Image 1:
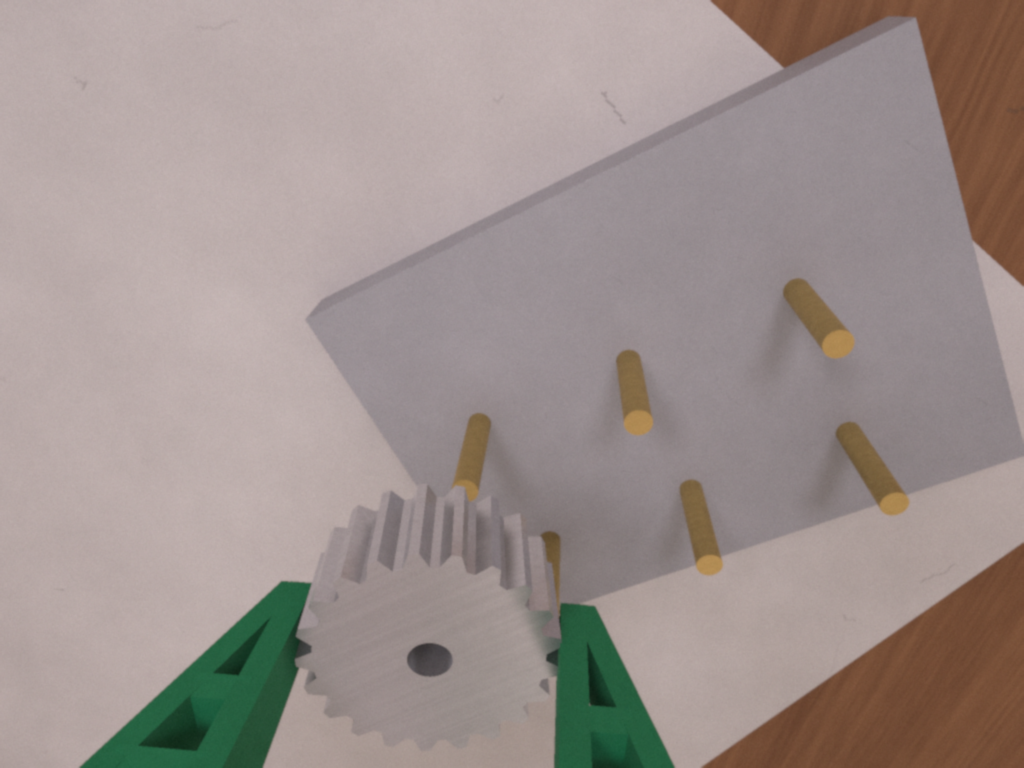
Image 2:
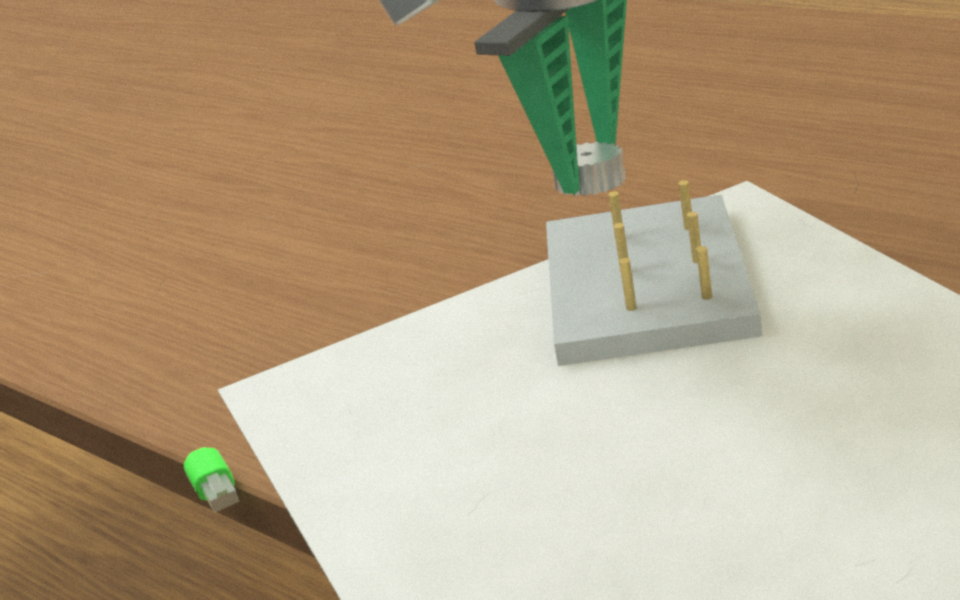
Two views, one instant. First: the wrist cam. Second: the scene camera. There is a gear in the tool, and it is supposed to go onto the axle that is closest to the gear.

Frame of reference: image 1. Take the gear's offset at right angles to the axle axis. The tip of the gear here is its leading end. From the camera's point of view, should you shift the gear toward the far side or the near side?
The far side

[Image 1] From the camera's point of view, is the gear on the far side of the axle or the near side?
The near side

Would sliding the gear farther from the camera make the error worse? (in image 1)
No

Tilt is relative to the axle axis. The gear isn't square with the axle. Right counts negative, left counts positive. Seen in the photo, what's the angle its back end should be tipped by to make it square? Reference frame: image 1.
6°

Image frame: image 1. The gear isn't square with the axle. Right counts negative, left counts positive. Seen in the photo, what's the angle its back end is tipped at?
-6°

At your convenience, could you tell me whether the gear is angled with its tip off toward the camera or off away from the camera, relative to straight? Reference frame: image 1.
Away

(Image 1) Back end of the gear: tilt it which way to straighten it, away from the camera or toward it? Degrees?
Away from the camera, 2°

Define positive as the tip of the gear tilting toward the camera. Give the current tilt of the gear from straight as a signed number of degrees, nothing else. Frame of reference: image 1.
-2
